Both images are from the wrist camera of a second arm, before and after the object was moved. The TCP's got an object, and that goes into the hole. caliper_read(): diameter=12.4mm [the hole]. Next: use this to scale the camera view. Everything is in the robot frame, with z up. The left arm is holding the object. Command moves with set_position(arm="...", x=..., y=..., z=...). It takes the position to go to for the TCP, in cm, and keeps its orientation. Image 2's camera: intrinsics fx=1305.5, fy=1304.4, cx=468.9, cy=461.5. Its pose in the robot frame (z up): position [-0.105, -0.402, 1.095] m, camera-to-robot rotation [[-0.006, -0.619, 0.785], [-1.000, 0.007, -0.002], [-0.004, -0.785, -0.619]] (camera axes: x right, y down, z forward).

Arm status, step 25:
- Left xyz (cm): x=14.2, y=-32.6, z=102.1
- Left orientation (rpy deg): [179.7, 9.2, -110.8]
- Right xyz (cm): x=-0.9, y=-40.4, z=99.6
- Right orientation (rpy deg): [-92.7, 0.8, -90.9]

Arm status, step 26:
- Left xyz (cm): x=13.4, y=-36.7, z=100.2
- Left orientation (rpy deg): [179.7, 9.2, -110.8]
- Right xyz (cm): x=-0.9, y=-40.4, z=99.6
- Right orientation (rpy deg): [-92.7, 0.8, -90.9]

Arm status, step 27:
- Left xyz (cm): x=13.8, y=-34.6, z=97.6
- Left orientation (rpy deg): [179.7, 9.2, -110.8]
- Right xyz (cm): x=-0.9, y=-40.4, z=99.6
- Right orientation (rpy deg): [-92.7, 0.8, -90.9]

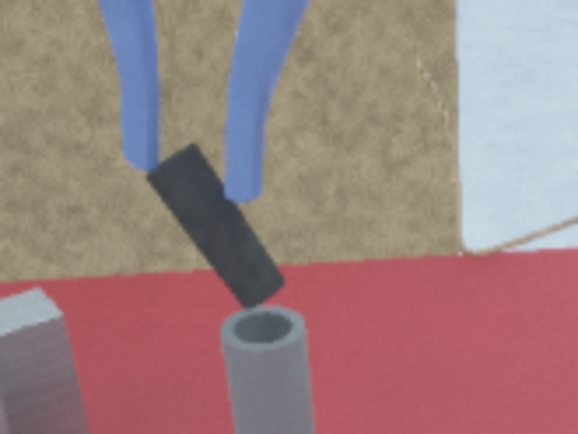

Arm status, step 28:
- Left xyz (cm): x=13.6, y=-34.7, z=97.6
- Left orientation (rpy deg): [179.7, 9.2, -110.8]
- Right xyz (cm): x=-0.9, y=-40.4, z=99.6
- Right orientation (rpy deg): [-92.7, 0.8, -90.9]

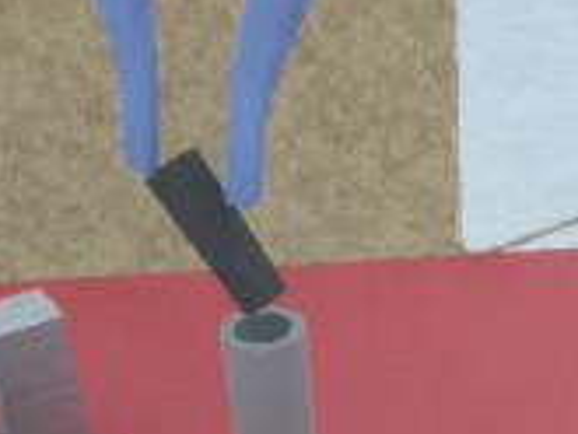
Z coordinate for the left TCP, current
97.6
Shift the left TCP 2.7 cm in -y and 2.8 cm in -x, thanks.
set_position(arm="left", x=10.8, y=-37.4, z=97.6)
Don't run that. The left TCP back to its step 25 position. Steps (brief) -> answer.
Now at x=13.6, y=-34.7, z=97.6
Move by x=0.6, y=2.1, z=4.5
x: 13.6 + 0.6 = 14.2
y: -34.7 + 2.1 = -32.6
z: 97.6 + 4.5 = 102.1
So: set_position(arm="left", x=14.2, y=-32.6, z=102.1)
